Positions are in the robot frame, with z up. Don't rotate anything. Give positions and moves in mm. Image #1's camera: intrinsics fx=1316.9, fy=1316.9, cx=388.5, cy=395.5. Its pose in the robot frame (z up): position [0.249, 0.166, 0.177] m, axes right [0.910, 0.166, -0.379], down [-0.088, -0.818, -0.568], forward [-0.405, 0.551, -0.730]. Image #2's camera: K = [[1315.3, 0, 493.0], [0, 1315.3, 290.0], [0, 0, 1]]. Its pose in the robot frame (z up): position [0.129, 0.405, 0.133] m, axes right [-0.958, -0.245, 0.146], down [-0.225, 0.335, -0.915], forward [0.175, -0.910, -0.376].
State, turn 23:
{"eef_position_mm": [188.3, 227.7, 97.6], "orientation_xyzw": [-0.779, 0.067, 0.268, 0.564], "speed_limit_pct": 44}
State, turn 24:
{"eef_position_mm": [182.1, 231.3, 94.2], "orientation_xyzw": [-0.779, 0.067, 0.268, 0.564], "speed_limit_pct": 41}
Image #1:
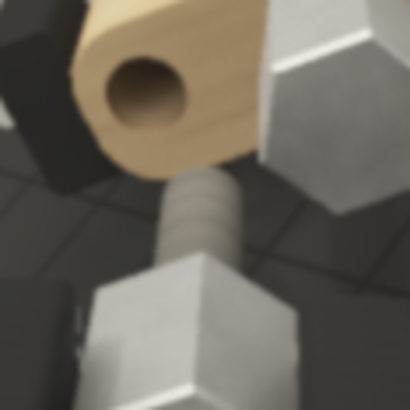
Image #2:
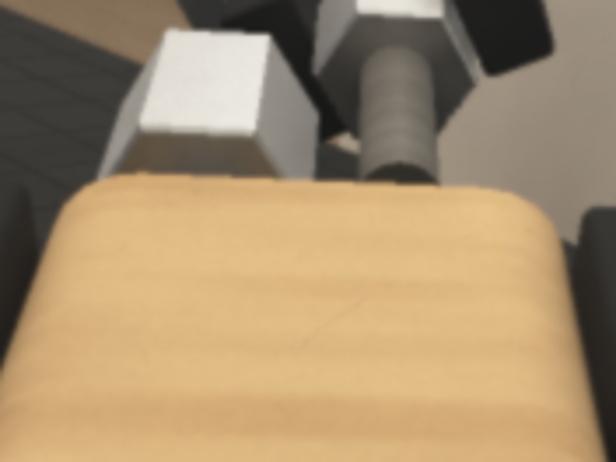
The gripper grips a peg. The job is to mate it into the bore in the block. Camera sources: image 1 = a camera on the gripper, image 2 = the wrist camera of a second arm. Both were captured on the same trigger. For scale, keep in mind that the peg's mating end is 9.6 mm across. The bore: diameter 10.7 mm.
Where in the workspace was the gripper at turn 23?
[188.3, 227.7, 97.6]
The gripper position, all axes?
[182.1, 231.3, 94.2]
